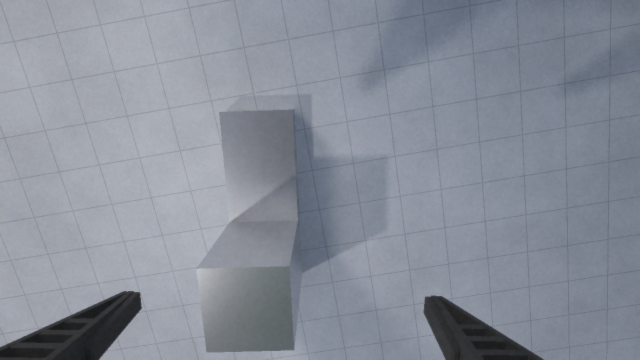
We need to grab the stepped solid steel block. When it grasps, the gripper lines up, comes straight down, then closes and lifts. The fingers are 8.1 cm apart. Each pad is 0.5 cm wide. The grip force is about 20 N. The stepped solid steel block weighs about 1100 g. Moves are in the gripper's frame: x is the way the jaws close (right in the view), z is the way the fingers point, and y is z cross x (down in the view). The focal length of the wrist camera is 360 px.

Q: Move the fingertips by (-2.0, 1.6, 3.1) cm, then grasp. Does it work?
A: No

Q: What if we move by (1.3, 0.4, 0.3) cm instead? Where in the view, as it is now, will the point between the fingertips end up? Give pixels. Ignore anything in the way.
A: (326, 308)
